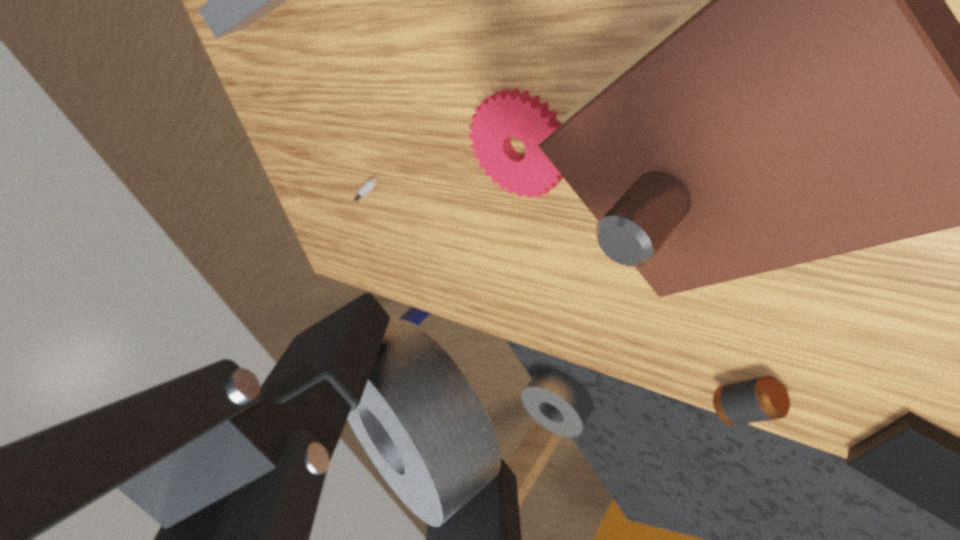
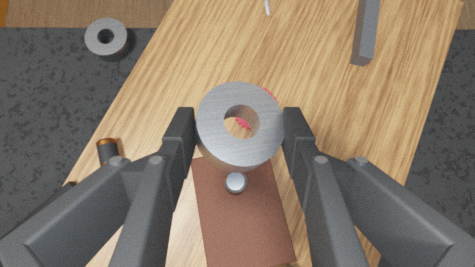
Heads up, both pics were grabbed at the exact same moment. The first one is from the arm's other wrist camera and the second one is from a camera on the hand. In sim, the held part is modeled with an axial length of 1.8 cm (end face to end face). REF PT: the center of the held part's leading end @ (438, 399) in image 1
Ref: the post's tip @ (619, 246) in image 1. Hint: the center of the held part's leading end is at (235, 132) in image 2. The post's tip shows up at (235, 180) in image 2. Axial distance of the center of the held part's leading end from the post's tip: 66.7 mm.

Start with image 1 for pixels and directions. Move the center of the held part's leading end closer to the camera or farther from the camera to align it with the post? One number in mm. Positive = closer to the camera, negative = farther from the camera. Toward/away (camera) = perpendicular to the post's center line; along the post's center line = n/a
17.3
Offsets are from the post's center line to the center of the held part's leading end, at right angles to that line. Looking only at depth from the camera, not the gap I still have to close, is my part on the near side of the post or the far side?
It's on the far side.
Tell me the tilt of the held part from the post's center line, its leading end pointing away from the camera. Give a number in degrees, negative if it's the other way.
6
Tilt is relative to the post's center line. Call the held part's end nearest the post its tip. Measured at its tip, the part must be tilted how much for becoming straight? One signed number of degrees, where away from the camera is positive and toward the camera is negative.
-6°
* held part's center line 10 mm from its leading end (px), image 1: (408, 420)
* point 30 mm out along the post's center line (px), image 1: (564, 311)
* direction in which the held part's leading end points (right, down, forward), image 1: [0.74, -0.43, 0.52]
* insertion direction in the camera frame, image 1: [0.63, -0.61, 0.47]
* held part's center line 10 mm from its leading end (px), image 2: (238, 126)
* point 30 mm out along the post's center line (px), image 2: (235, 174)
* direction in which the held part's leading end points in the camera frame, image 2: [-0.23, 0.33, 0.92]
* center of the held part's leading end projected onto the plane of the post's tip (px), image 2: (235, 157)
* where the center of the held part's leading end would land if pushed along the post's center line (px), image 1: (573, 251)
